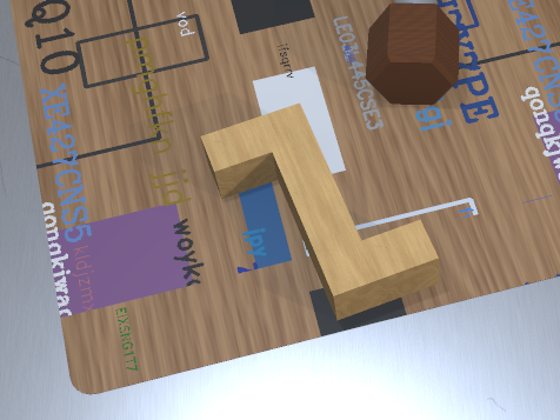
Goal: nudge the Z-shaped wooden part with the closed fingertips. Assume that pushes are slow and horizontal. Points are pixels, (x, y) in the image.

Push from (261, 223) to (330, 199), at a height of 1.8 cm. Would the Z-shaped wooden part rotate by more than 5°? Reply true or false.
false
